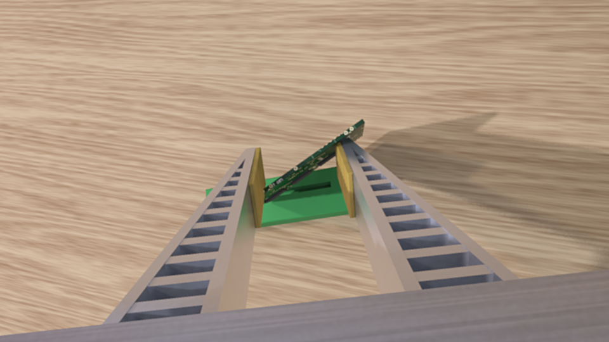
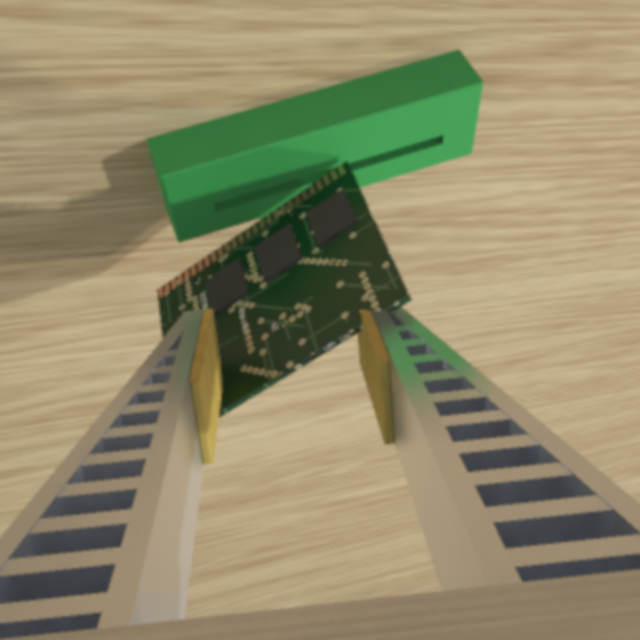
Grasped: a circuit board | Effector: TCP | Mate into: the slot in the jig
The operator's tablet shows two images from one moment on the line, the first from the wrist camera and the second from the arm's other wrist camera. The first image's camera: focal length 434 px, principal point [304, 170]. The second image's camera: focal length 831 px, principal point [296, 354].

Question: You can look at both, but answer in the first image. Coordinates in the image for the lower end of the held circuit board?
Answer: [313, 168]

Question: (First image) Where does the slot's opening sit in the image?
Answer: [274, 193]

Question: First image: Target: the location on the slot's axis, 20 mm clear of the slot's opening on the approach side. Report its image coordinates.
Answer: [259, 185]

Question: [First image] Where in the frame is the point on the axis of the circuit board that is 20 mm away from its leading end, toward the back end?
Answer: [309, 167]

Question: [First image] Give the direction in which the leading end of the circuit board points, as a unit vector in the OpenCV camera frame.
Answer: [0.11, 0.02, 0.99]

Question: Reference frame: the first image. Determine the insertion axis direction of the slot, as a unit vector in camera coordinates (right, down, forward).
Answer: [0.27, 0.23, 0.94]

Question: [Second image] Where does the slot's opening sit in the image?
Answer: [331, 172]

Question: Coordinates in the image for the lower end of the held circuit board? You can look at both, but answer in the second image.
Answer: [250, 229]

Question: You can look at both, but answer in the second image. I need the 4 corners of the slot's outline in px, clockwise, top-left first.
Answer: [214, 203], [443, 134], [442, 143], [215, 212]

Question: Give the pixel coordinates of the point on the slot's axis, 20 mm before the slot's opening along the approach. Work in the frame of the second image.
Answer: [364, 234]

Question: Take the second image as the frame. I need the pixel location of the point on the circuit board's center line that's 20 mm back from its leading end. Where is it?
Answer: [263, 280]

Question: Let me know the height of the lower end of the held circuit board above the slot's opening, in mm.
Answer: 1.5

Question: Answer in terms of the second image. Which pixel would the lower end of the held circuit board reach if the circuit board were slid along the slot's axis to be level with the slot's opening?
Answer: [248, 224]

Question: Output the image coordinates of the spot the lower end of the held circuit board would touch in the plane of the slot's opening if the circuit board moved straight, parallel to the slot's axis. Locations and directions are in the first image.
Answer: [314, 169]

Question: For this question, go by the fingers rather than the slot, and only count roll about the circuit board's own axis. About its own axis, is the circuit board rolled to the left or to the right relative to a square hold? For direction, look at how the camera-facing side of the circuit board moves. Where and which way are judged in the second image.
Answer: left

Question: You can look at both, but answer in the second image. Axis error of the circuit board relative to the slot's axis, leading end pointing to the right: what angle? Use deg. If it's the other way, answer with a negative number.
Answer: +4

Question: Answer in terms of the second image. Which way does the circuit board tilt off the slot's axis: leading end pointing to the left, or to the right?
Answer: right

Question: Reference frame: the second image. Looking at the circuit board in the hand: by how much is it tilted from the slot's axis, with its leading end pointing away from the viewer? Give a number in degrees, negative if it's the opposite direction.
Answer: +15

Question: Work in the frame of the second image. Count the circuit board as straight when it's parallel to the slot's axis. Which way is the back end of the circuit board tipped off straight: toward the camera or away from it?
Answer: The back end is tipped toward the camera.

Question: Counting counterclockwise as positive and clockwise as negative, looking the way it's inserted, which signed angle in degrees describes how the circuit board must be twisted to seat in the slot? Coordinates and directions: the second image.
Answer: -26°

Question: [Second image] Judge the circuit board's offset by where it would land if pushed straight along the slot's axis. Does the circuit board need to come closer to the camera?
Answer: Yes.

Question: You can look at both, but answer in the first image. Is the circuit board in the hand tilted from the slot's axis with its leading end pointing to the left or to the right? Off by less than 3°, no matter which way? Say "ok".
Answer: left

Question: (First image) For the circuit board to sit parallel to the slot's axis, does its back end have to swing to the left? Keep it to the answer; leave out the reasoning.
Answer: yes
